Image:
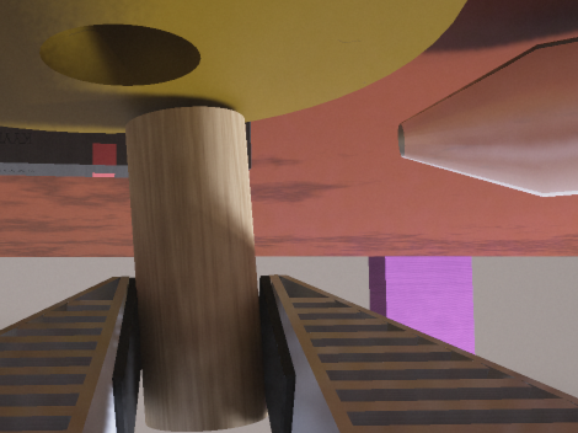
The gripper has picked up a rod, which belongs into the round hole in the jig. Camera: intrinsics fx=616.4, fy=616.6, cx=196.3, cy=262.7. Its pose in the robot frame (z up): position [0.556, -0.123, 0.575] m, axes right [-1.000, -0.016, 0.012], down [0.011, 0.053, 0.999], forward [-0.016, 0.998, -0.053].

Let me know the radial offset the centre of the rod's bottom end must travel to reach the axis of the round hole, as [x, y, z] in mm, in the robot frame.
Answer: [8.3, -25.3, 0.0]
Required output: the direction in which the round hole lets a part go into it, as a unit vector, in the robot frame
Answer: [0.00, 0.00, -1.00]
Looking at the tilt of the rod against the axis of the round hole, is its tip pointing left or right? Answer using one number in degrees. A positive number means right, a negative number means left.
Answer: -4
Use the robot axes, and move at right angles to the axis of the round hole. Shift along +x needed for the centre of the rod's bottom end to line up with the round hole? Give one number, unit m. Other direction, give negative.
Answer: 0.0083
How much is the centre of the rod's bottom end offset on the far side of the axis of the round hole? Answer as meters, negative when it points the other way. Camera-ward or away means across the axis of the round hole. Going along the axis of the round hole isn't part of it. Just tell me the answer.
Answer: 0.0249
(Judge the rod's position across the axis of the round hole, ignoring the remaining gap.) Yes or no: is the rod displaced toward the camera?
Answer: No
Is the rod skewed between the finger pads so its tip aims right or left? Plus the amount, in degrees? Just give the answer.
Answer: 4° left
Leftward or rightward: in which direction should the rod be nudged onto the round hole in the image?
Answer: Leftward
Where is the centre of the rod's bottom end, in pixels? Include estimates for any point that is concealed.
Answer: x=185, y=125
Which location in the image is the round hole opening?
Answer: x=121, y=58
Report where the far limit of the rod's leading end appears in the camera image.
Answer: x=182, y=140
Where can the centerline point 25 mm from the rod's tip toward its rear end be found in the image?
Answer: x=195, y=269
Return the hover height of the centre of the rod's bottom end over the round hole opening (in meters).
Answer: 0.0019
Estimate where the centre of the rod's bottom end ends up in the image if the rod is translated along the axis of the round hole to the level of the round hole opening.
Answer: x=184, y=114
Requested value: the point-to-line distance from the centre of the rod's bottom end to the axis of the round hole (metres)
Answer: 0.0266
